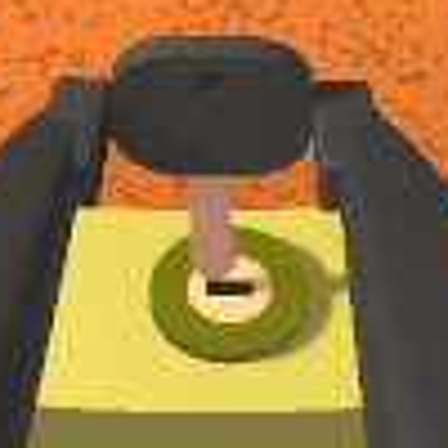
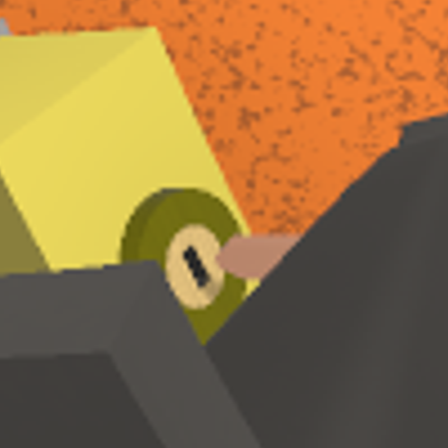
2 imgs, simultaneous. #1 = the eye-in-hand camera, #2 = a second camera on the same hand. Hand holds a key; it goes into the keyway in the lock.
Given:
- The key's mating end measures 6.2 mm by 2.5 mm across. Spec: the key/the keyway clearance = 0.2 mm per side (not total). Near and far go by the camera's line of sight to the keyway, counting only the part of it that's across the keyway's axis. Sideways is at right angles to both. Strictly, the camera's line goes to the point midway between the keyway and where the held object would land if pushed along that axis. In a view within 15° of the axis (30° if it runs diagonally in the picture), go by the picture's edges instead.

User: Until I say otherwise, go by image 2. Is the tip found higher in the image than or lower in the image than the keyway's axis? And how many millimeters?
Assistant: Higher, 1.6 mm
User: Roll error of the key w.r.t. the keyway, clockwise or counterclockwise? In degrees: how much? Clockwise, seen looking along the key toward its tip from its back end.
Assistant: Can't tell exactly from this view: somewhere between 11.0° clockwise and 17.0° counterclockwise. A closer look or another angle would help.
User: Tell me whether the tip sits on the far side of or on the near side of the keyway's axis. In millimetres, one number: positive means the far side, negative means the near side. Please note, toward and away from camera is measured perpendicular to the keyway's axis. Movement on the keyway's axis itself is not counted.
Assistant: -1.4
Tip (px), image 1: (214, 272)
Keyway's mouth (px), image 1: (229, 288)
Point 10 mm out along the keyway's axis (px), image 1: (229, 258)
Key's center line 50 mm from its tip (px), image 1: (210, 53)
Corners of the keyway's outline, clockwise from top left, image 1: (207, 280), (252, 280), (252, 296), (206, 296)
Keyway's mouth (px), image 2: (196, 267)
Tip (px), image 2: (220, 257)
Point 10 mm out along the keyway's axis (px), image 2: (253, 270)
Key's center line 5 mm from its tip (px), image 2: (250, 258)
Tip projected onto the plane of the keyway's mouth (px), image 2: (189, 255)
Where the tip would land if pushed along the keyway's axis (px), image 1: (215, 289)
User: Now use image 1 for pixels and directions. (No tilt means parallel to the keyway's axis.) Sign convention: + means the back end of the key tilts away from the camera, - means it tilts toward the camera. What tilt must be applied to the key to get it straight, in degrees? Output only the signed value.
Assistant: -3.3
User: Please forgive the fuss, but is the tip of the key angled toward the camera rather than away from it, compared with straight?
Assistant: Yes
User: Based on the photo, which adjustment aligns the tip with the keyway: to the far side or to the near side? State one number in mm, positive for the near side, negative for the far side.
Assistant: 0.0
